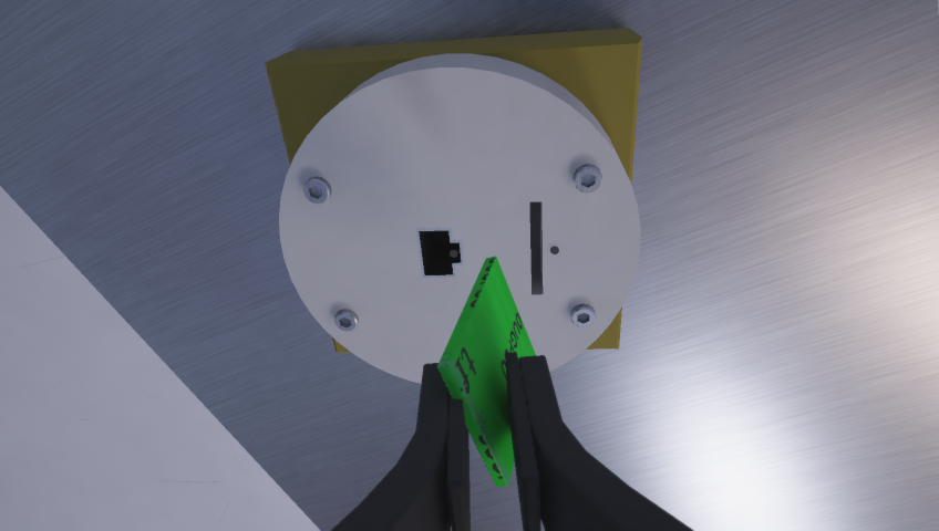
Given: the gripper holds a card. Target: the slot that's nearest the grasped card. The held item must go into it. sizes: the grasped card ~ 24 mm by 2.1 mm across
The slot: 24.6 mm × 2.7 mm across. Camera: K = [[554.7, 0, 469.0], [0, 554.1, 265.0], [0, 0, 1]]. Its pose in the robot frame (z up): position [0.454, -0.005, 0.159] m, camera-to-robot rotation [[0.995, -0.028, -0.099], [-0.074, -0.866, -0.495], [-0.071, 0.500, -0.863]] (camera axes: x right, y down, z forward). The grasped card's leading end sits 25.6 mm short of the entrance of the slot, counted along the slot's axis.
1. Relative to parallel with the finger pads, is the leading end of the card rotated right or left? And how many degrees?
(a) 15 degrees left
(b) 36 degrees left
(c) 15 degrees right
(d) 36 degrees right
c

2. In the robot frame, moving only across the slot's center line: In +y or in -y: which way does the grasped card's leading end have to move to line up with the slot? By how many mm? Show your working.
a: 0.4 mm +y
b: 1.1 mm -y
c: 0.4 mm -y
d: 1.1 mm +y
Move right ≈ 5.4 mm, along [1.00, 0.00, 0.00]
Move away from the camera ≈ 1.1 mm, along [0.00, -1.00, 0.00]
y: 5.4 × 0.0 + 1.1 × -1.0 = -1.1 mm
Answer: b

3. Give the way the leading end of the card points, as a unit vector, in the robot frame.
[0.17, -0.01, -0.99]

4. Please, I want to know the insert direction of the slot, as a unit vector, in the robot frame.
[0.00, 0.00, -1.00]

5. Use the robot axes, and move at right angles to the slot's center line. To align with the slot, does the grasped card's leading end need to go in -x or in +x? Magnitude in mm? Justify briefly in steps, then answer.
Move right ≈ 5.4 mm, along [1.00, 0.00, 0.00]
Move away from the camera ≈ 1.1 mm, along [0.00, -1.00, 0.00]
x: 5.4 × 1.0 + 1.1 × 0.0 = 5.4 mm
Answer: 5.4 mm +x

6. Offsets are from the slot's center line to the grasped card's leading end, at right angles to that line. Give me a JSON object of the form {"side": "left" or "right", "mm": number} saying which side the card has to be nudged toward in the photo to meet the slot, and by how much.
{"side": "right", "mm": 5.4}

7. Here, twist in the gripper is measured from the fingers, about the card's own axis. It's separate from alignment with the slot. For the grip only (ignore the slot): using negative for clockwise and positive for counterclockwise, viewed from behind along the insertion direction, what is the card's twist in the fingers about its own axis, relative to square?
17°

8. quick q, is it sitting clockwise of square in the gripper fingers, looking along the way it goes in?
no

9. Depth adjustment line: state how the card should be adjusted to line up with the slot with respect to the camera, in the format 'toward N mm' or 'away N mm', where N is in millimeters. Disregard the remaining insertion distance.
away 1.1 mm

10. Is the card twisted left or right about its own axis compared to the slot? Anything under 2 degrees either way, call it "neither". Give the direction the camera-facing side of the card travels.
left

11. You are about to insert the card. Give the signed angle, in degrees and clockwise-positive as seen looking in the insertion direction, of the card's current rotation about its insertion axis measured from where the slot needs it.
-18°

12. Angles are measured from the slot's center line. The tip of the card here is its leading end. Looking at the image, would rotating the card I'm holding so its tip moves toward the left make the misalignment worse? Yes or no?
No

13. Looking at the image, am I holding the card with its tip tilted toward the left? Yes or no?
No

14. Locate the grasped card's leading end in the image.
(512, 309)

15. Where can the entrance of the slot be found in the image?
(536, 250)

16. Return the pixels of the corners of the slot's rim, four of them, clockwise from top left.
(529, 202), (542, 201), (542, 294), (531, 294)

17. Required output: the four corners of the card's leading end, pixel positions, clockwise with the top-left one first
(486, 257), (496, 255), (537, 356), (527, 358)

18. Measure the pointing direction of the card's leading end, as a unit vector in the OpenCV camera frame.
[0.24, -0.49, 0.84]

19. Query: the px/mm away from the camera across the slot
3.8

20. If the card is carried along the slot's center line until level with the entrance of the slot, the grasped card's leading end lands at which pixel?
(513, 247)
